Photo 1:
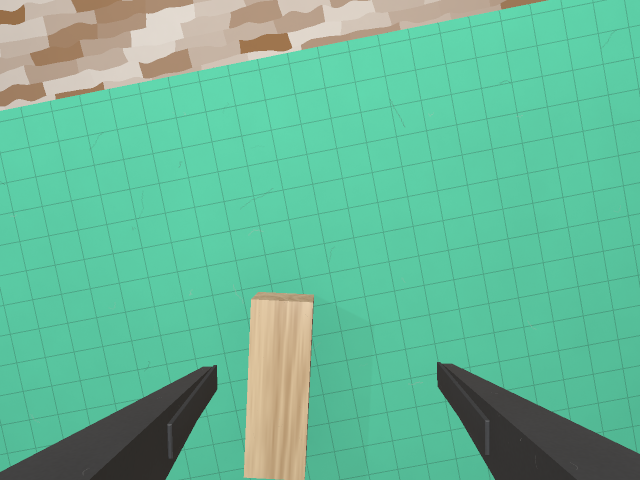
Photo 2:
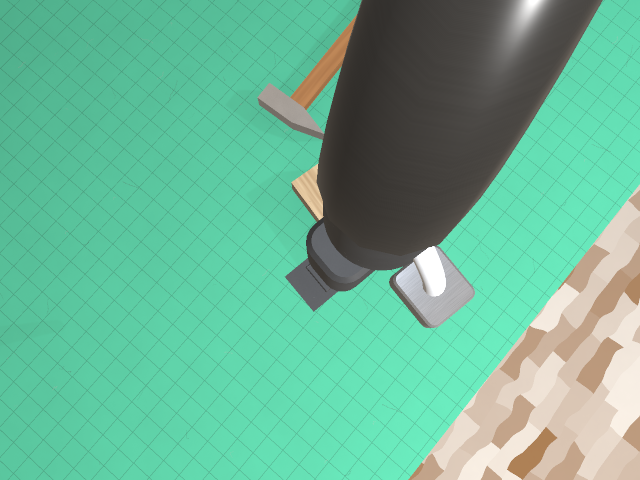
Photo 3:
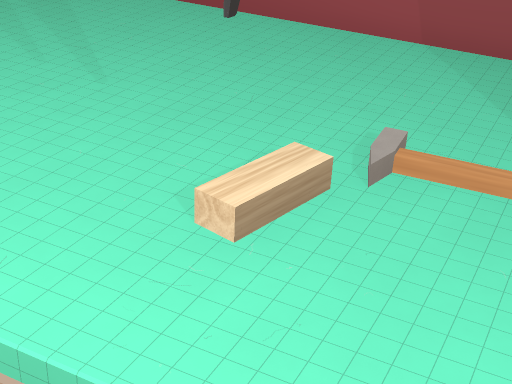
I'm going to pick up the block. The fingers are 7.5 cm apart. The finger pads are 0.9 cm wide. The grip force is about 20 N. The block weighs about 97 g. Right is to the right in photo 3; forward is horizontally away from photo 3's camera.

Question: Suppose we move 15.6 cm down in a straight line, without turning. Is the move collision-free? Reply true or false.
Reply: false
